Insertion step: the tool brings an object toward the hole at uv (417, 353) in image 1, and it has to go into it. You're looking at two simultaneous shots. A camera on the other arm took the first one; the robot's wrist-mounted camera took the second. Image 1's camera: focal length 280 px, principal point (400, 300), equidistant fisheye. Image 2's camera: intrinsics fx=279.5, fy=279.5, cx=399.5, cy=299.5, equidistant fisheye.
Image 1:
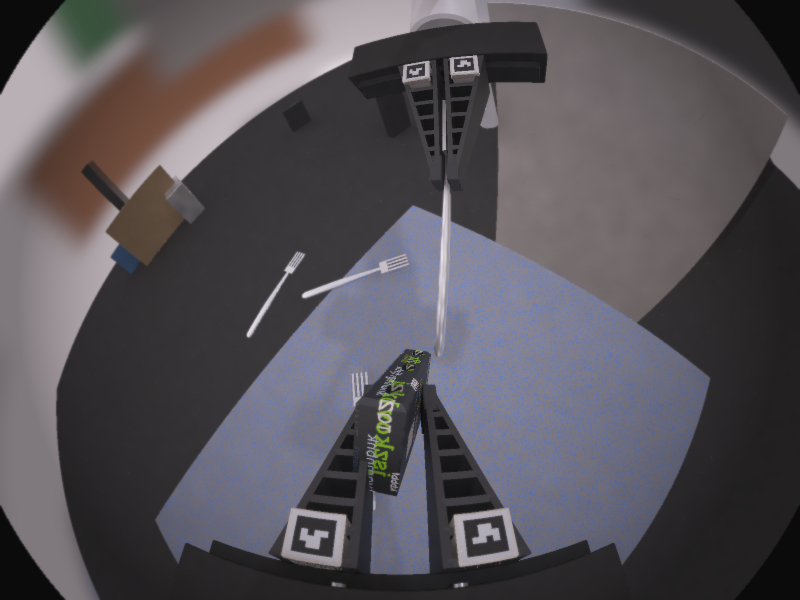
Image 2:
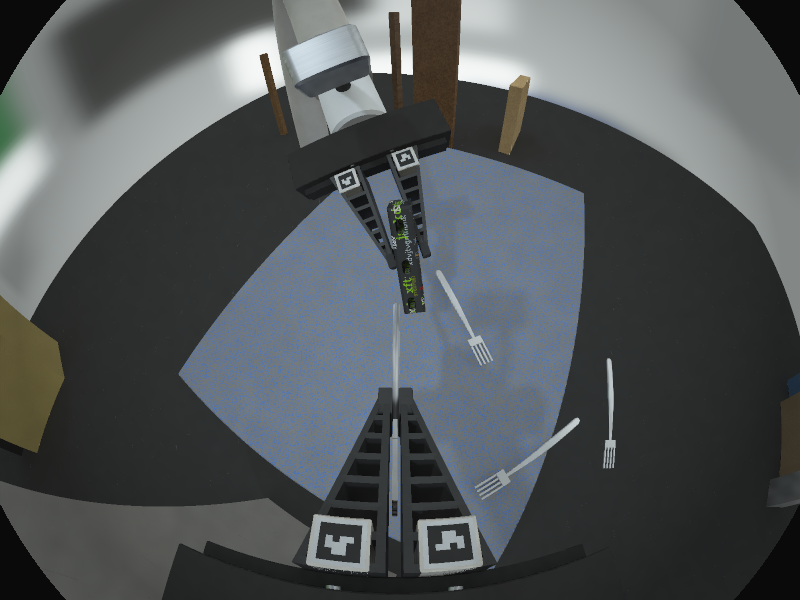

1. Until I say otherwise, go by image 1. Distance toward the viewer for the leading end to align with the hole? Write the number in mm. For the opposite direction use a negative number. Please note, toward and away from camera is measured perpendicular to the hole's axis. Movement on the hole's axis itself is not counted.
-0.2
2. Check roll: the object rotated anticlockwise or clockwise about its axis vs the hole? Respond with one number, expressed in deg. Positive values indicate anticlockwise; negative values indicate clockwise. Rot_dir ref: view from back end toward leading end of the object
-10
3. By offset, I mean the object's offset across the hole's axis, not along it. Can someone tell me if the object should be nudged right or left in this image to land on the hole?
It should be nudged left.
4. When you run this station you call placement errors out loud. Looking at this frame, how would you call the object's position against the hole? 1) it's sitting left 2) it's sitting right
2
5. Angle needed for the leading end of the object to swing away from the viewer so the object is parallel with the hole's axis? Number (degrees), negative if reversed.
-1
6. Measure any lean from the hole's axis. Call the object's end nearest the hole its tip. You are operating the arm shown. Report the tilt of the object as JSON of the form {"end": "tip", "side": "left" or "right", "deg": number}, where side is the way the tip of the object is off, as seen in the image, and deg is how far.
{"end": "tip", "side": "right", "deg": 2}
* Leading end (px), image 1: (438, 355)
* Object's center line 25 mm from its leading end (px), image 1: (441, 311)
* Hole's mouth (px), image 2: (411, 303)
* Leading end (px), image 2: (396, 306)
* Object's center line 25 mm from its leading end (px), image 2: (396, 323)
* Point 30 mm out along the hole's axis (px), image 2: (412, 324)
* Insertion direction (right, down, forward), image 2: [0.03, -0.48, 0.88]
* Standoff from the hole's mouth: 0.2 mm
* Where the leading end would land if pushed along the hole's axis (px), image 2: (396, 306)
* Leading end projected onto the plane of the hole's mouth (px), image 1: (438, 355)
